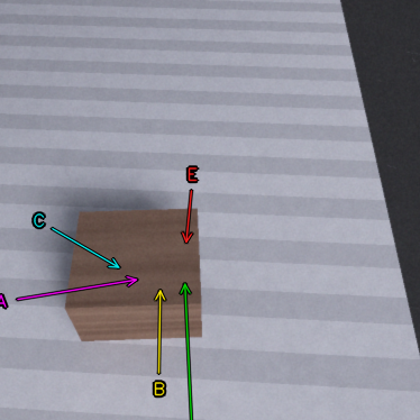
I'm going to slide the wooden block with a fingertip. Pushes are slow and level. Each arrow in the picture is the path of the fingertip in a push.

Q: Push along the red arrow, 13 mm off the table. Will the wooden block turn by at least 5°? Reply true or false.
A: true
